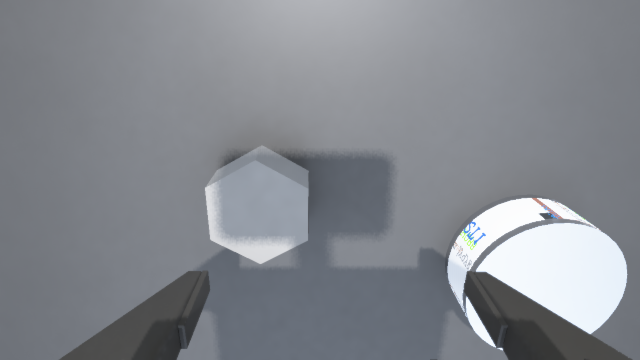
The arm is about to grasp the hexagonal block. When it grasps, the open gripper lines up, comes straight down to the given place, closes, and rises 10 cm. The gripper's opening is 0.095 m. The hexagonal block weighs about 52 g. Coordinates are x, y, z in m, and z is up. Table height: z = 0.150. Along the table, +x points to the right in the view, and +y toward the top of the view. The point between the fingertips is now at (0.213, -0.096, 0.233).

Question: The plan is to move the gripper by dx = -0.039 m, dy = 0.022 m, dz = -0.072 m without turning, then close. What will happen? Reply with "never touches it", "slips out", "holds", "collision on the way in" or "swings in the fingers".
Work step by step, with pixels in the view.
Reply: Open fingertips: (163, 161) and (346, 162)
Their height above the table: 0.011 m
Way in: clear.
The fingers overlap it by 0.015 m from their tips.
They meet a corner or a slope.
That's too steep for friction to hold.
Answer: slips out
